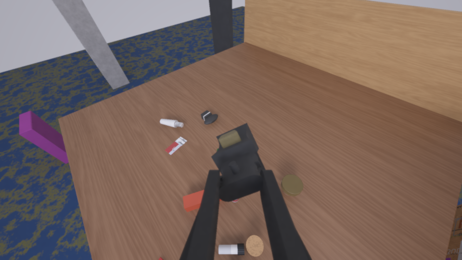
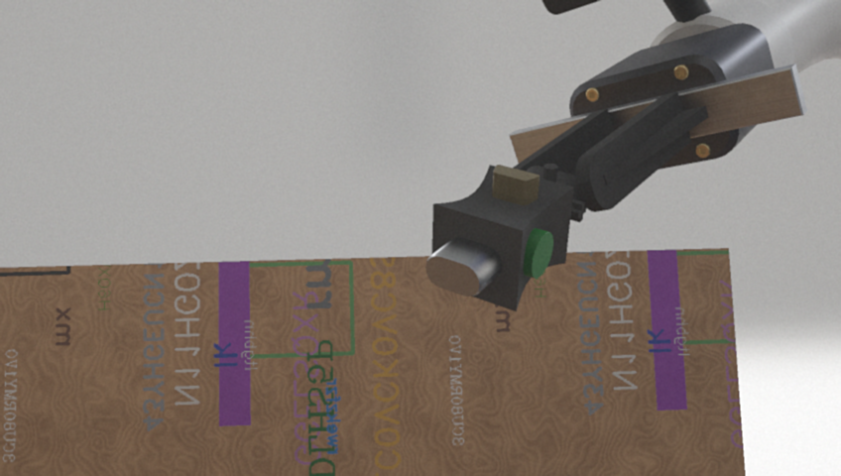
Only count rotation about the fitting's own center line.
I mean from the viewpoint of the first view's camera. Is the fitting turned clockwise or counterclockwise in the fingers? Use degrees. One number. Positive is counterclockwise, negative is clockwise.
25
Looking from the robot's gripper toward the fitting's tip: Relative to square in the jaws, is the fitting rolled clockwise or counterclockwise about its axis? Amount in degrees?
25° counterclockwise
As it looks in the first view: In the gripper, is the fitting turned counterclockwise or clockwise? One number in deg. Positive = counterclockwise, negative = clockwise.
25
